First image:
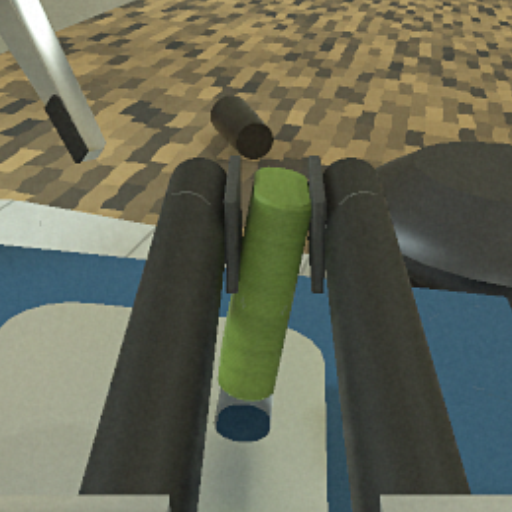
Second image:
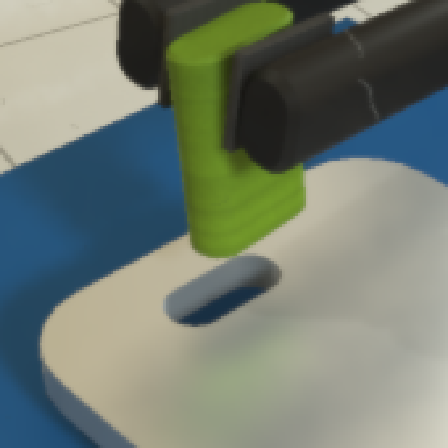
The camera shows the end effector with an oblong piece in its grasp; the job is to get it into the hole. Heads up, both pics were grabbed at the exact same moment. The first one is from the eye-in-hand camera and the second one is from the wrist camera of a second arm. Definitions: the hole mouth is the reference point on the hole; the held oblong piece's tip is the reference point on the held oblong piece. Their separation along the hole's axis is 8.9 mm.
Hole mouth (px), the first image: (244, 405)
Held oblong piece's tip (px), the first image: (246, 369)
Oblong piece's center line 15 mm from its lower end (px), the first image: (264, 278)
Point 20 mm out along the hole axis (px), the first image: (255, 290)
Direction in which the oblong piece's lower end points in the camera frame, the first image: [-0.19, 0.96, 0.19]
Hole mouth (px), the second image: (223, 289)
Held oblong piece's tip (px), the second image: (249, 225)
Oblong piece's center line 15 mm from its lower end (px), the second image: (240, 130)
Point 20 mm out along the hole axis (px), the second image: (224, 169)
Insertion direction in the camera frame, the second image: [0.03, 0.81, 0.59]
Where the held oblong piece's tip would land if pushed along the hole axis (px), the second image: (247, 276)
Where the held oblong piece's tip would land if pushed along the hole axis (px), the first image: (241, 421)
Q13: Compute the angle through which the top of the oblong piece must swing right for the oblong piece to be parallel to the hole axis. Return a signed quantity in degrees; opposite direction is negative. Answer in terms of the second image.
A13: 6
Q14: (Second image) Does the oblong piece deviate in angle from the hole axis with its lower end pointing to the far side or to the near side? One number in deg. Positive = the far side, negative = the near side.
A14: -2
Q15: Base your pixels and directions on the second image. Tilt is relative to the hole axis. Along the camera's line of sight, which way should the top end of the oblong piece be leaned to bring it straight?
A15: Toward the camera
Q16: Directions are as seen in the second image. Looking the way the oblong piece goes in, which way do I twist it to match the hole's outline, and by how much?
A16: Clockwise, 3°
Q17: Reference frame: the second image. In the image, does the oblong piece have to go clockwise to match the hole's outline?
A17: Yes.
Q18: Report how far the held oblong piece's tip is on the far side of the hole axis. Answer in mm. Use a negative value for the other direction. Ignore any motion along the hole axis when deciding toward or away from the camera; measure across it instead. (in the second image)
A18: 2.9
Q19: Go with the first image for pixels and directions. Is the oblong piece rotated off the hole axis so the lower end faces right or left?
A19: Left
